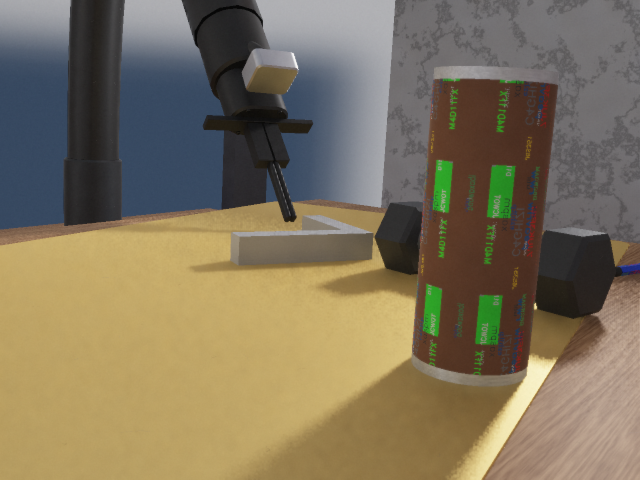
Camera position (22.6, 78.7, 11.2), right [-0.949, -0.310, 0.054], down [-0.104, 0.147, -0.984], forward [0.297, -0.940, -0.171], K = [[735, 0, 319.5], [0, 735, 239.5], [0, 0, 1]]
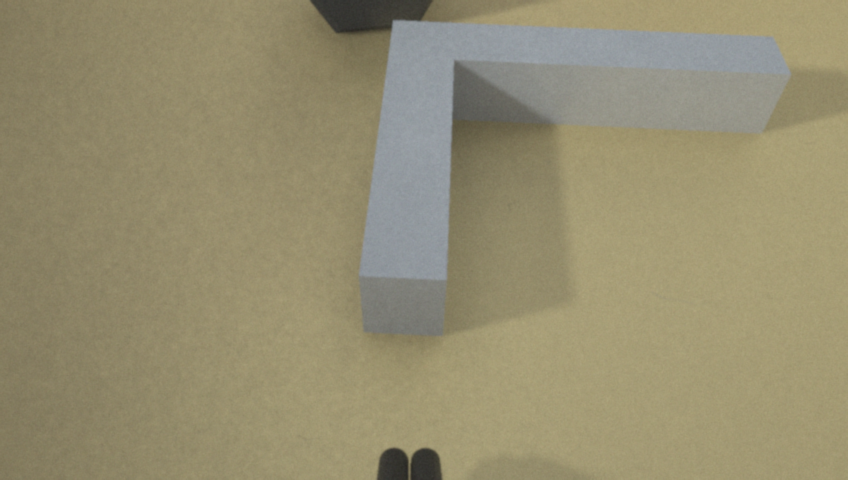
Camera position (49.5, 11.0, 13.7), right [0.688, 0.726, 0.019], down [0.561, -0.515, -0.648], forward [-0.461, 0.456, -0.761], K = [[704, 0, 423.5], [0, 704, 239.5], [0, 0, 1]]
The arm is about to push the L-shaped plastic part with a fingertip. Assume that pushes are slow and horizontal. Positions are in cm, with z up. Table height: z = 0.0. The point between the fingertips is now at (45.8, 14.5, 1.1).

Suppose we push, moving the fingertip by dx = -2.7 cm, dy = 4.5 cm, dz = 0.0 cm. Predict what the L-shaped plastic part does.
It slides along with almost no turn.

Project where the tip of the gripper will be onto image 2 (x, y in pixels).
(473, 258)

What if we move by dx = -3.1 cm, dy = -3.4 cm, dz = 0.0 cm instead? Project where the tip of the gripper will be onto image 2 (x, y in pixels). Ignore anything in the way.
(155, 472)
